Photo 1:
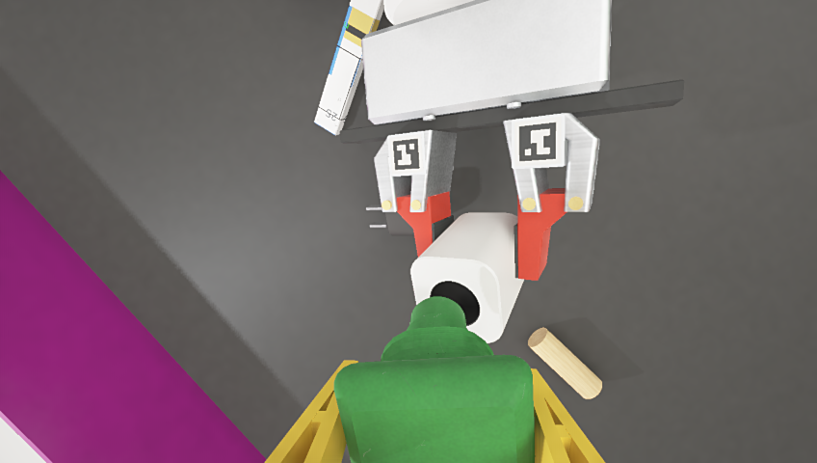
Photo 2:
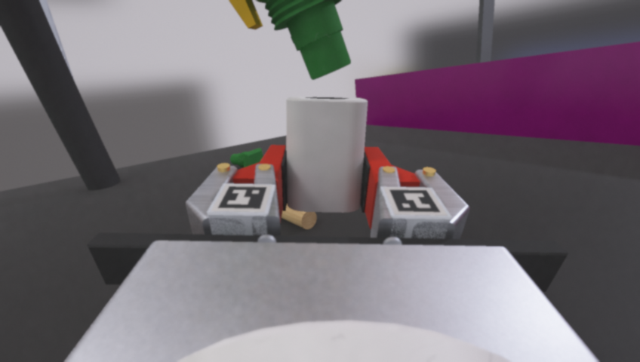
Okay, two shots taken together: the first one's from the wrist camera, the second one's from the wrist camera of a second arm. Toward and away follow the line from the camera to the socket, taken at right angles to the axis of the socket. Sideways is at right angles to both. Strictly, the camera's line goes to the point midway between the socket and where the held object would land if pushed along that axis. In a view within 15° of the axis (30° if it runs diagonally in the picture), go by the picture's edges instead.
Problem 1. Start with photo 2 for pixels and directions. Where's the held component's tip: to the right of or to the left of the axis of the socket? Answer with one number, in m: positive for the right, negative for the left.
0.0016
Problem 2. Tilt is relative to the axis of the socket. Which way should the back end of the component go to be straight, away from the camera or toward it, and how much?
Away from the camera, 5 degrees.
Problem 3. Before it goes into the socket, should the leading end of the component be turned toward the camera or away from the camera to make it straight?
toward
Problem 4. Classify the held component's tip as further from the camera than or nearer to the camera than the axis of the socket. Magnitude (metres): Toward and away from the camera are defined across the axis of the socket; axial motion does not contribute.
Nearer, 0.0006 m
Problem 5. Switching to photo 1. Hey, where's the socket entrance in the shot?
[454, 304]
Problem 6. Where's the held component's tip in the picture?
[437, 319]
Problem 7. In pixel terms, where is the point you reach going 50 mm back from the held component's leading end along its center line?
[436, 453]
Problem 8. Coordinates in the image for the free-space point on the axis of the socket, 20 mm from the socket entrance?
[431, 338]
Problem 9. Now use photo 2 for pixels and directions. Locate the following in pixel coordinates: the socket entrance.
[326, 98]
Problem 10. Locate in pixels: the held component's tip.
[331, 71]
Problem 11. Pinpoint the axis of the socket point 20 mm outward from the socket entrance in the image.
[328, 48]
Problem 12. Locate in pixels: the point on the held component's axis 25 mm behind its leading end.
[308, 10]
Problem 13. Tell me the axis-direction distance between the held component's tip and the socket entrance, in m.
0.0109 m
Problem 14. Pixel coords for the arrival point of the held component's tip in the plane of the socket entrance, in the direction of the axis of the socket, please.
[330, 98]
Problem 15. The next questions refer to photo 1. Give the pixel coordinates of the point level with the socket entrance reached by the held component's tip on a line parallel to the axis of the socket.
[449, 302]
